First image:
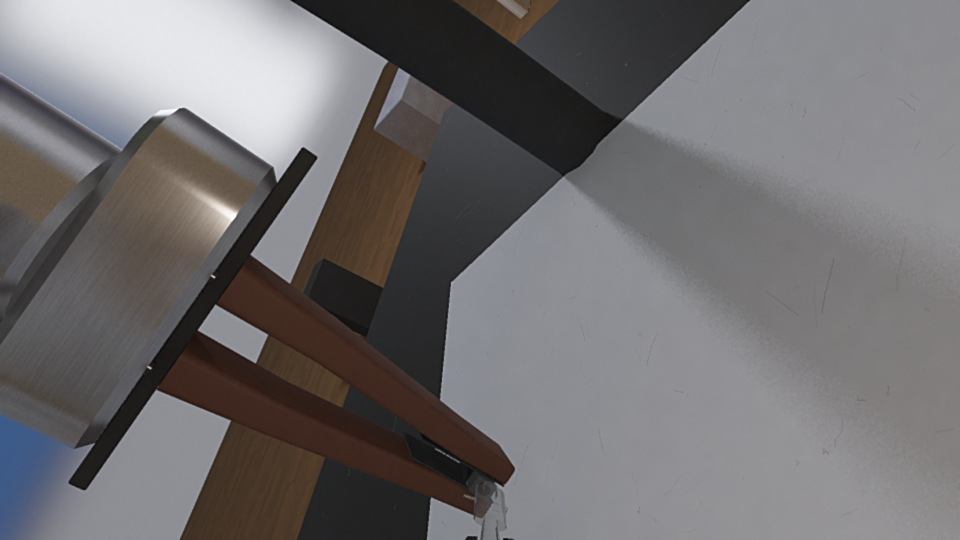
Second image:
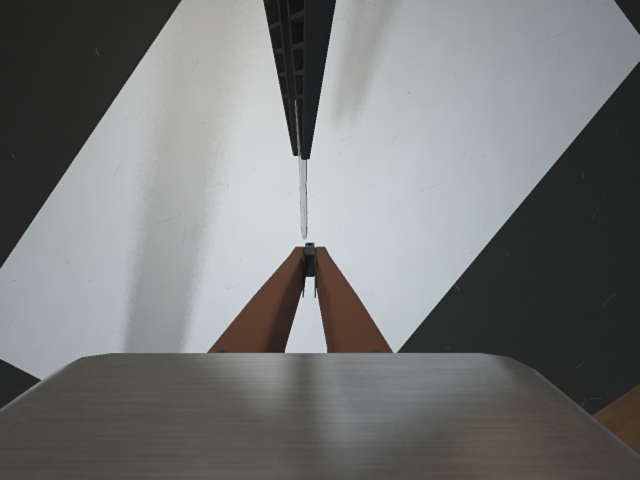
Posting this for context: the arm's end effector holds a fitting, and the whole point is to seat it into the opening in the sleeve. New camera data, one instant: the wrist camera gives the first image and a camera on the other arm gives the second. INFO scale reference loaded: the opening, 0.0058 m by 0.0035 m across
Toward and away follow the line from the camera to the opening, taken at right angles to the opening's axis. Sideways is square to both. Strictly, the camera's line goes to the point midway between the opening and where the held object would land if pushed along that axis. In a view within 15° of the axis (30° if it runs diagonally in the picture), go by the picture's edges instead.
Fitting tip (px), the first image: (490, 485)
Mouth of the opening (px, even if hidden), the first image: (483, 489)
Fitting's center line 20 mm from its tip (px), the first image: (490, 505)
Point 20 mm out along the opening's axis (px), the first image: (495, 517)
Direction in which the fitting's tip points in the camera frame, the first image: [0.02, 0.02, 1.00]
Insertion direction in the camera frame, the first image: [-0.21, -0.12, 0.97]
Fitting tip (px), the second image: (304, 237)
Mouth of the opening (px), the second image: (309, 244)
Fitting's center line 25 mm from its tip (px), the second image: (303, 203)
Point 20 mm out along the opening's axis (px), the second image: (309, 215)
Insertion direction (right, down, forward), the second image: [0.00, 0.95, 0.32]
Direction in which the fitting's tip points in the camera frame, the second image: [-0.01, 0.83, 0.56]
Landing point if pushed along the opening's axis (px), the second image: (304, 244)
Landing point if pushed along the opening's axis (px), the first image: (487, 479)
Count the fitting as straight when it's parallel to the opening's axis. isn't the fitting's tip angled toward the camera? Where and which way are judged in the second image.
no
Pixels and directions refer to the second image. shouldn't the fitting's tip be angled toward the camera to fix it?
yes
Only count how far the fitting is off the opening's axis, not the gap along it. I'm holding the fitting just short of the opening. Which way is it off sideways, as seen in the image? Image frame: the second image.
Left.
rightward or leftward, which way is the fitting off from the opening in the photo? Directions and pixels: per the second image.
leftward
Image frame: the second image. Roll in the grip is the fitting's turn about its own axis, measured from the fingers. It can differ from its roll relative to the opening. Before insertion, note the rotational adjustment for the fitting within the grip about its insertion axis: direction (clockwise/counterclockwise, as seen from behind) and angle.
Counterclockwise, 16°
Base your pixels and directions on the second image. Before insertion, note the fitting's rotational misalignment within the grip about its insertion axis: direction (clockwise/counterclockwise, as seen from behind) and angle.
Clockwise, 16°
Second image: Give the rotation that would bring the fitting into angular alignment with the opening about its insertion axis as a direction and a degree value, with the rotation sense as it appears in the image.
clockwise 15 deg
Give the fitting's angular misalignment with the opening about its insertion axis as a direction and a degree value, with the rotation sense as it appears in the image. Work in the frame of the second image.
anticlockwise 15 deg
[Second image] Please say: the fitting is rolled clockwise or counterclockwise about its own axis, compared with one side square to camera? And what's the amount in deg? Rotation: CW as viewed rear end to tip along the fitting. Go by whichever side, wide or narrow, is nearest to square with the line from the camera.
Unclear from this view: probably between 37° clockwise and 25° counterclockwise. A closer look or another angle would help.
